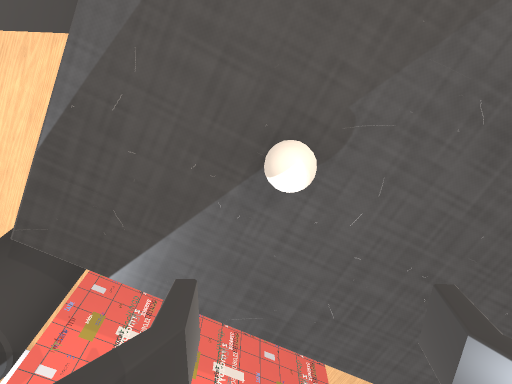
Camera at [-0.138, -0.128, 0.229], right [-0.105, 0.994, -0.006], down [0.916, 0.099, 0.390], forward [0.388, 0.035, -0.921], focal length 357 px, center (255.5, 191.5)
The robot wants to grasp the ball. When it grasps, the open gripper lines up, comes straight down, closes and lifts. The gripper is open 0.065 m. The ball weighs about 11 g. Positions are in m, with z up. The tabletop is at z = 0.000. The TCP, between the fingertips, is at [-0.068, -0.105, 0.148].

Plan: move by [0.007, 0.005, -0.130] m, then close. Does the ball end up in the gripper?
Yes

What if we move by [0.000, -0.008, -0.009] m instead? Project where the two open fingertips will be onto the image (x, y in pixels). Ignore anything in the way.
[177, 287] and [387, 292]

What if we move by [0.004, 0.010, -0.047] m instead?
[240, 241] and [398, 244]

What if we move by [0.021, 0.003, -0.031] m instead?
[217, 297] and [384, 301]

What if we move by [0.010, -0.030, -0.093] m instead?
[169, 199] and [291, 201]
